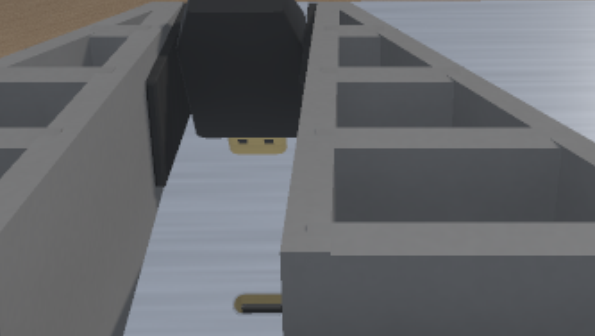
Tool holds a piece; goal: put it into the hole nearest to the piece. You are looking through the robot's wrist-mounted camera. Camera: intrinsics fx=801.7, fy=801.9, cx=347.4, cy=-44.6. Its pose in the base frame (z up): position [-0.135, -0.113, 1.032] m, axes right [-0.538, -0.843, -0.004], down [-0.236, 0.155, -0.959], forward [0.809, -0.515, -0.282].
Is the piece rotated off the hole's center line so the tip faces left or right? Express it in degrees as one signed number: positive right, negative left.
1
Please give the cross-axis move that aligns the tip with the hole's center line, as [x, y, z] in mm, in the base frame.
[-4.5, 4.5, -2.8]
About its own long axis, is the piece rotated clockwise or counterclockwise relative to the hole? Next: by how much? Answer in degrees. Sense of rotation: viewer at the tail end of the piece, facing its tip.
Clockwise, 1°
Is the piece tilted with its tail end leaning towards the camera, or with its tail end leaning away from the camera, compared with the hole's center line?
Towards
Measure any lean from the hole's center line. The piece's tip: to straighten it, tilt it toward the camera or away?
Toward, by 2°.
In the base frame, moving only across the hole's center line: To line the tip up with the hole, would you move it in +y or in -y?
+y
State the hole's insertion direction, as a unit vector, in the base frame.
[0.35, -0.22, -0.91]
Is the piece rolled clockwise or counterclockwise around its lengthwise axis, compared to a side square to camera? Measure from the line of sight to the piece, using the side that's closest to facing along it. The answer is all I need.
Clockwise
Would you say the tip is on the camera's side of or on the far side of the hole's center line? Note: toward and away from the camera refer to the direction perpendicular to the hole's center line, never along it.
Far side
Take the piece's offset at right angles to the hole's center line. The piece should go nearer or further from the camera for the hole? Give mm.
Nearer, 6.4 mm.
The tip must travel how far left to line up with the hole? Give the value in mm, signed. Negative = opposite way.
2.7
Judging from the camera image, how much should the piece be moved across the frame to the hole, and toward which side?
2.7 mm toward the left
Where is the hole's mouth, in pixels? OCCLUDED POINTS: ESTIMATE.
x=261, y=303
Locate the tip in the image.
x=258, y=147
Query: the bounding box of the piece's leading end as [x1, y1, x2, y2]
[230, 140, 287, 155]
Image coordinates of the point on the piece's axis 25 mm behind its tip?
x=242, y=32
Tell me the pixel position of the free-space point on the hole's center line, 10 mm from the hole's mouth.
x=256, y=273
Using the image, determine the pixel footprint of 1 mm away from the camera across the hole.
5.9
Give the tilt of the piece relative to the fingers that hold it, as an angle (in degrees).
67°
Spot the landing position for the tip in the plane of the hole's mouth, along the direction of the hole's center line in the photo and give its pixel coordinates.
x=272, y=264
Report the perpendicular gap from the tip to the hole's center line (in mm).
7.0 mm
